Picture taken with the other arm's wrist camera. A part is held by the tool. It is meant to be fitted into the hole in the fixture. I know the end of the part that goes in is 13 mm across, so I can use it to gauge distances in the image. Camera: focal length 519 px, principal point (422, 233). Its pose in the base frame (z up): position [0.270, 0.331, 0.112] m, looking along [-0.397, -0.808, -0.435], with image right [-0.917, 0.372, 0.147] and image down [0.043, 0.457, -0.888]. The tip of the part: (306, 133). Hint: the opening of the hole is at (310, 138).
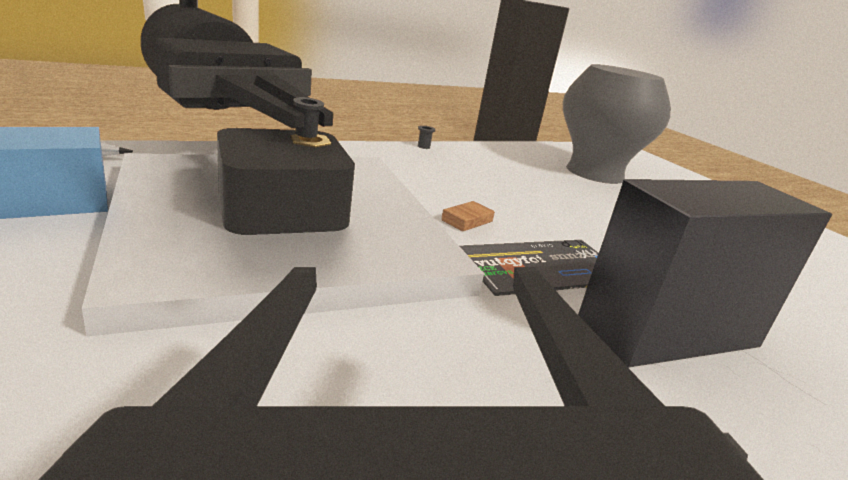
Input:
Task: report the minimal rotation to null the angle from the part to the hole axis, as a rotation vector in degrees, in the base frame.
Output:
[2, 1, 0]
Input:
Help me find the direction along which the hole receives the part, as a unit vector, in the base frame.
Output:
[0.00, 0.00, -1.00]
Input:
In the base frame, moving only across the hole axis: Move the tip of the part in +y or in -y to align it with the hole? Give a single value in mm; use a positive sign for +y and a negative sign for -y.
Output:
-3.8
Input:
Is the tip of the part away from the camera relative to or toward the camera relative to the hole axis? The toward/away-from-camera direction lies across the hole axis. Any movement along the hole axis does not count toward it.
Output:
toward
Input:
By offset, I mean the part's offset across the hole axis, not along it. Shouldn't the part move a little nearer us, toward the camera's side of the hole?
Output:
No
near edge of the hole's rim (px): (310, 142)
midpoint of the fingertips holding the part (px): (314, 121)
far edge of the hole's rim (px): (310, 135)
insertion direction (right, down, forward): [-0.15, 0.89, 0.44]
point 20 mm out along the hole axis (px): (312, 105)
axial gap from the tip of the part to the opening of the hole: 4.0 mm
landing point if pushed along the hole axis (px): (305, 140)
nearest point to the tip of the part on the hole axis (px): (311, 132)
